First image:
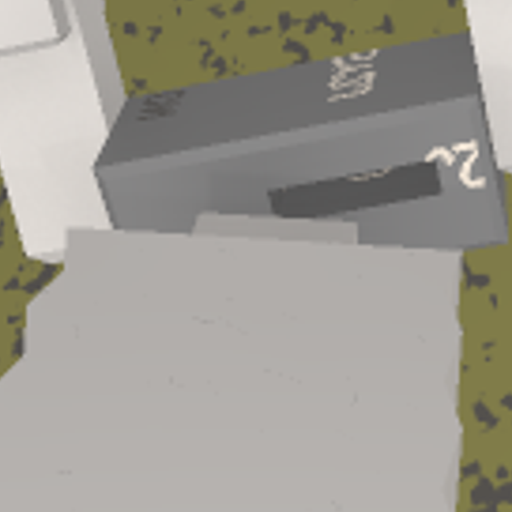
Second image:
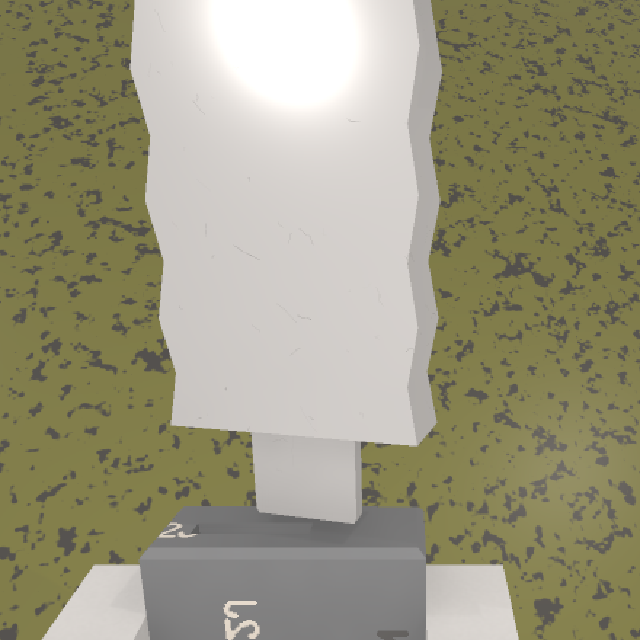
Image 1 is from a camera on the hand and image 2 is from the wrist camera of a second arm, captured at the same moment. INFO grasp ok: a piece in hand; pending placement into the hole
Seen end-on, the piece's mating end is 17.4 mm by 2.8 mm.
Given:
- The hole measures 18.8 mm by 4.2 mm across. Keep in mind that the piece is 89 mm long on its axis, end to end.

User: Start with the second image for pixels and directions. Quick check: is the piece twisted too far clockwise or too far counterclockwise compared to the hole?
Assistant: clockwise
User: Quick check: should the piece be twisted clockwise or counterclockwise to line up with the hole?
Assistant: counterclockwise
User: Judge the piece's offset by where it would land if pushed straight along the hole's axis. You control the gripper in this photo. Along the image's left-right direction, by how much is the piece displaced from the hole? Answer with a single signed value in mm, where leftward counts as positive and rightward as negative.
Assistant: -9.1 mm
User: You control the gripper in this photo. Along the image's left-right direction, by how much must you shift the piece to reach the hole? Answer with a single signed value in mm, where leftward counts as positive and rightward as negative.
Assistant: +9.1 mm
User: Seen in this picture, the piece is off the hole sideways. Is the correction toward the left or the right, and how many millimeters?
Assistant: Toward the left, 9.1 mm
